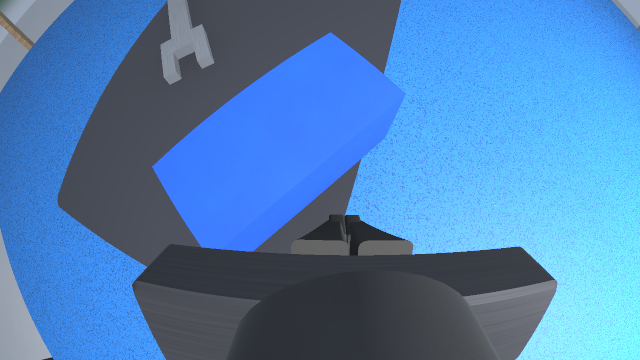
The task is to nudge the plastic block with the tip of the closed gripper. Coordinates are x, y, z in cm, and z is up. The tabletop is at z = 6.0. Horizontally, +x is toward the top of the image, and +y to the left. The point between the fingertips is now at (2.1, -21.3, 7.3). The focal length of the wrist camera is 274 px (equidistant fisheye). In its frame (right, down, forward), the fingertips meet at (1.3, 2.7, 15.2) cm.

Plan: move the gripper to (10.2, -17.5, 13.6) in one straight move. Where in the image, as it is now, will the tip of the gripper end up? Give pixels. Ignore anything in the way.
(265, 34)

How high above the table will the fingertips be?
7.6 cm

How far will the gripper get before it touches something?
About 2.1 cm
